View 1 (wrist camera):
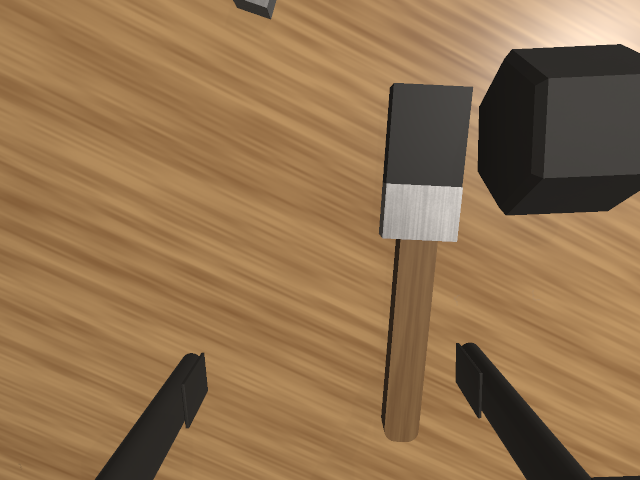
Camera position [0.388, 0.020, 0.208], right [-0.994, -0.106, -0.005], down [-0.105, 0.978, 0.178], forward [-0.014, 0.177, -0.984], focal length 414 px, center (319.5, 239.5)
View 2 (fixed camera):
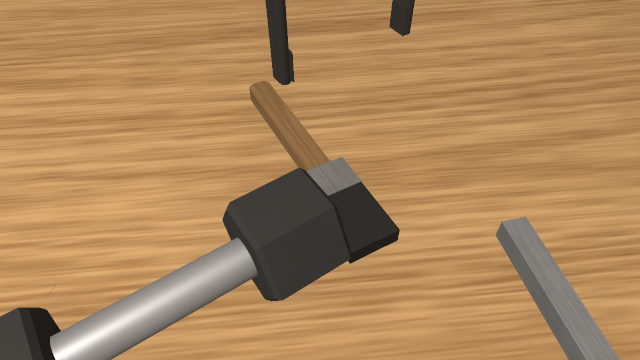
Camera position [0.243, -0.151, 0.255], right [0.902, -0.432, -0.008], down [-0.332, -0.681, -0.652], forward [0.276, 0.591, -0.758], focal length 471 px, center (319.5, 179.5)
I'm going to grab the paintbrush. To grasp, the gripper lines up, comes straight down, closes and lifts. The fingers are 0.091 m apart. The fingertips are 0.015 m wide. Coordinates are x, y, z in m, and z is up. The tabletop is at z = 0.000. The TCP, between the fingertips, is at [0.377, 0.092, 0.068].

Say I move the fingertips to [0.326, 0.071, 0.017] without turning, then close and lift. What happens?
The fingers miss it, and close on air.

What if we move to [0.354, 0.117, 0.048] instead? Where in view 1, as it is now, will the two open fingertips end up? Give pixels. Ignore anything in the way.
[268, 409] and [483, 401]

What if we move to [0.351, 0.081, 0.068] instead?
[278, 351] and [530, 342]

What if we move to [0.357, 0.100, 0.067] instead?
[257, 394] and [502, 385]

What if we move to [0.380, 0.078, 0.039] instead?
[219, 308] and [433, 300]

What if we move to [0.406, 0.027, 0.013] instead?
[183, 179] and [378, 170]

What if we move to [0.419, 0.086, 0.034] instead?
[132, 311] and [338, 303]

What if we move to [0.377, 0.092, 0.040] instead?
[224, 339] and [434, 331]
